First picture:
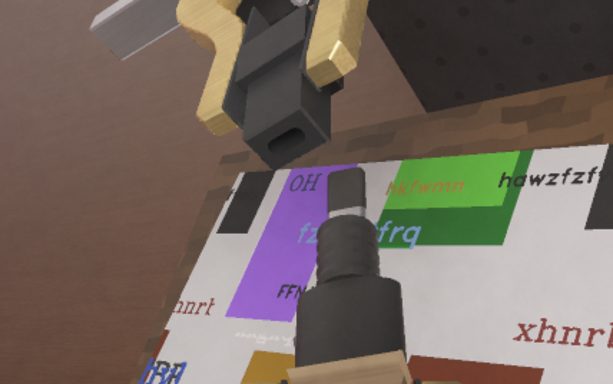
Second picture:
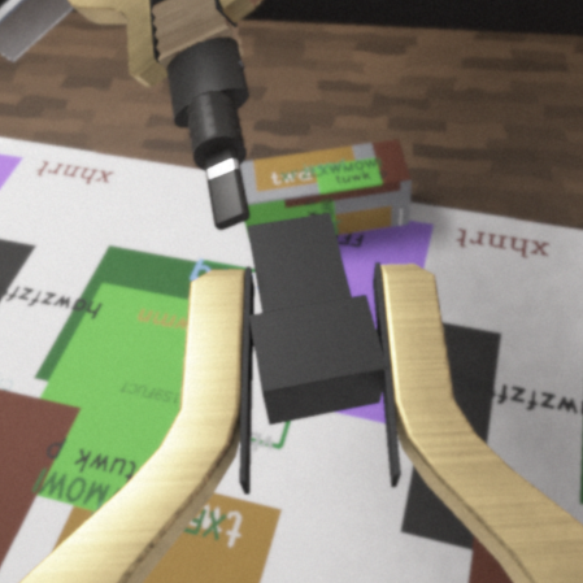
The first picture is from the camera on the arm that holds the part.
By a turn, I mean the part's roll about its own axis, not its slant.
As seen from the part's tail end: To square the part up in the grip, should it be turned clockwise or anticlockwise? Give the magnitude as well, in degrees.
14° clockwise
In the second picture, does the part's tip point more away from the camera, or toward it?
Toward
